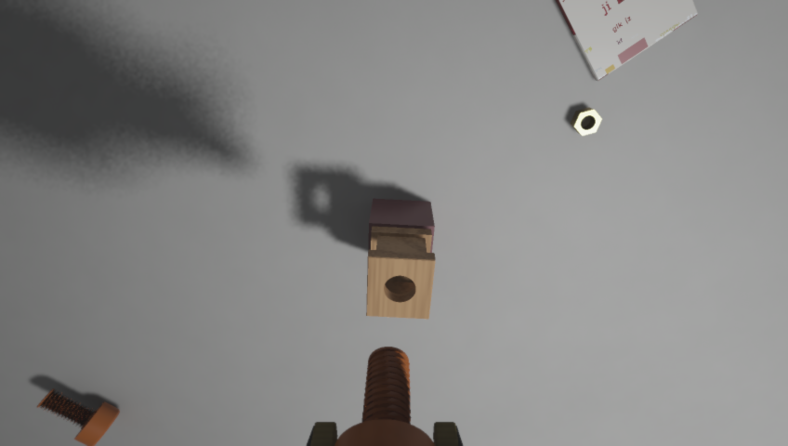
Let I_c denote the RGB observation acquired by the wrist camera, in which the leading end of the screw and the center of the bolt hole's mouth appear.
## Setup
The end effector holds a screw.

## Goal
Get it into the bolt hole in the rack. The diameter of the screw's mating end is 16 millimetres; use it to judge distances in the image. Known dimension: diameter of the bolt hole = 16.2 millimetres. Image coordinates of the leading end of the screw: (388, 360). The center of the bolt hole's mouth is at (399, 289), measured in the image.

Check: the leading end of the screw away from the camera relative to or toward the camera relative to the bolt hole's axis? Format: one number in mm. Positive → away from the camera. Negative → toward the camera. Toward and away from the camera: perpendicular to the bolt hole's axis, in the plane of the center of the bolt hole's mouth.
-4.8
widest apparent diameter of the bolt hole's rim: 32 px
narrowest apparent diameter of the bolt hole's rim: 26 px
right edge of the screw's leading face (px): (407, 361)
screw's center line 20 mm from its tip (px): (386, 405)
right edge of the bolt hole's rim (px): (416, 289)
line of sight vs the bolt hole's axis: 35.7°
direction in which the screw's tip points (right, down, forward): [0.02, -0.45, 0.89]
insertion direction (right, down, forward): [0.02, -0.45, 0.90]
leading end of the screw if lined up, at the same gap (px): (399, 370)
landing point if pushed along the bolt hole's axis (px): (391, 281)
